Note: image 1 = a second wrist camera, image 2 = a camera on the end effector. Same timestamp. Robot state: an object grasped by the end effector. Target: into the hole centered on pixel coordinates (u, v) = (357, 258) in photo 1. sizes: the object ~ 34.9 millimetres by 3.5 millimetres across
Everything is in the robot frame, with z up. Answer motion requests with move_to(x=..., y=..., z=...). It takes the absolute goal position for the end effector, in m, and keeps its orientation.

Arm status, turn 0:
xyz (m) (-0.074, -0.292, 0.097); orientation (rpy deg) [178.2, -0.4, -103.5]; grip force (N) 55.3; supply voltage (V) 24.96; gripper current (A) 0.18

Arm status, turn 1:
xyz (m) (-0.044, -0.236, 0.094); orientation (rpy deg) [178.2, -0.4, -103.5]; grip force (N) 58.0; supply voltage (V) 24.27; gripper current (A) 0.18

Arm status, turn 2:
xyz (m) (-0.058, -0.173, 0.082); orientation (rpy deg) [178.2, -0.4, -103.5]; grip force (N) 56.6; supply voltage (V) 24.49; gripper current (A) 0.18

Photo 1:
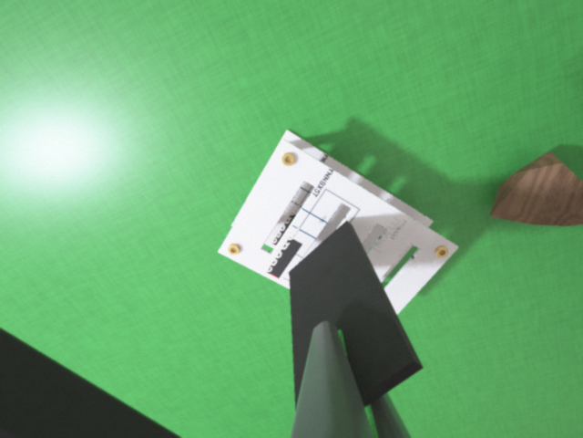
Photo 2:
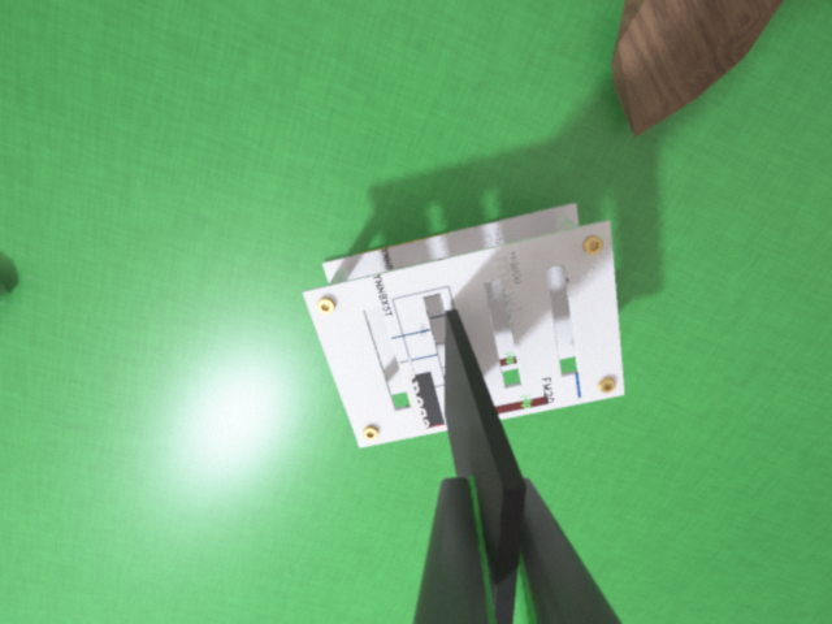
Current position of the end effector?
(-0.058, -0.173, 0.082)
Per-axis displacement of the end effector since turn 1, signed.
(-0.014, 0.063, -0.012)
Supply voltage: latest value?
24.49 V
